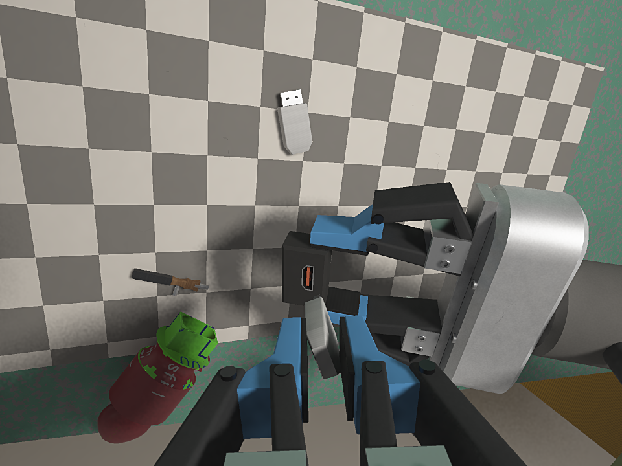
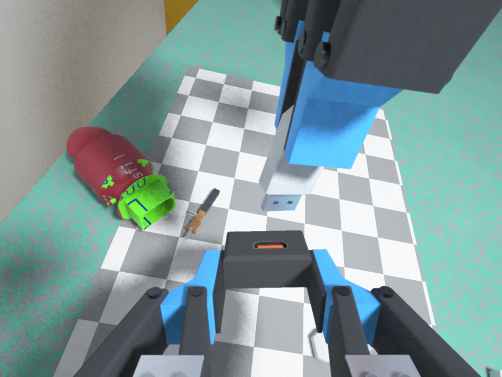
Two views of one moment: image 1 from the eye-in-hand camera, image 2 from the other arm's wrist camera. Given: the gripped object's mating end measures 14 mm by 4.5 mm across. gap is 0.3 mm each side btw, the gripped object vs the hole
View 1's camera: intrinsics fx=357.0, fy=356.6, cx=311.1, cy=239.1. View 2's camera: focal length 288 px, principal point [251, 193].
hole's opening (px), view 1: [307, 278]
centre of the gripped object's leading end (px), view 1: [319, 309]
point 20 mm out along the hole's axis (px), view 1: [298, 303]
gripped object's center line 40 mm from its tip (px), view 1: [324, 361]
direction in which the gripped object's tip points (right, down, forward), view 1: [-0.02, -0.25, 0.97]
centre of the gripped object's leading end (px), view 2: [276, 207]
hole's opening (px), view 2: [270, 244]
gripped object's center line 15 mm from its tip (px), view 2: [290, 174]
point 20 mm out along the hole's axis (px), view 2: [270, 203]
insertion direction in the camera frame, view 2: [0.01, 0.92, 0.39]
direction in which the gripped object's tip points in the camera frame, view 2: [-0.28, 0.79, 0.54]
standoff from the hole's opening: 23.3 mm
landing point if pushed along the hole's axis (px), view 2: [275, 258]
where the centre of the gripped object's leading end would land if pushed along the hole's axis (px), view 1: [328, 279]

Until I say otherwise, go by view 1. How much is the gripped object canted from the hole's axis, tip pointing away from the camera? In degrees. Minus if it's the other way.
19

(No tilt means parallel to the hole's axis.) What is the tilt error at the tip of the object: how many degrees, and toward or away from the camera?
19° away from the camera

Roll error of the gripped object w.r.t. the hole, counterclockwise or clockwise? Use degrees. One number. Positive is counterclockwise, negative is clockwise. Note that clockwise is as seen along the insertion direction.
24

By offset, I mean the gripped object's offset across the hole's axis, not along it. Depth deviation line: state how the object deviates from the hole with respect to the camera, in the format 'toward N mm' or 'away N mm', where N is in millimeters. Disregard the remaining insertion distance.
toward 3.4 mm

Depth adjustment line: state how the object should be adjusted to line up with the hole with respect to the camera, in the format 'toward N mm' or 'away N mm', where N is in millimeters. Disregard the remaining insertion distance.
away 3.4 mm

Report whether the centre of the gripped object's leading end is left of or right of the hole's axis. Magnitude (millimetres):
right, 10.1 mm

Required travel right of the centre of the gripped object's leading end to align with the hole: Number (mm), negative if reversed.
-10.1

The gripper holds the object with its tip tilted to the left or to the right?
The tip is tilted to the left.

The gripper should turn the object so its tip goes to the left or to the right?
So the tip goes to the right.

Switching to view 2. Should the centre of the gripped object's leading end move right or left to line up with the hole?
left

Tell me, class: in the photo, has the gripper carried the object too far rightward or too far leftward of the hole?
It has carried it too far rightward.
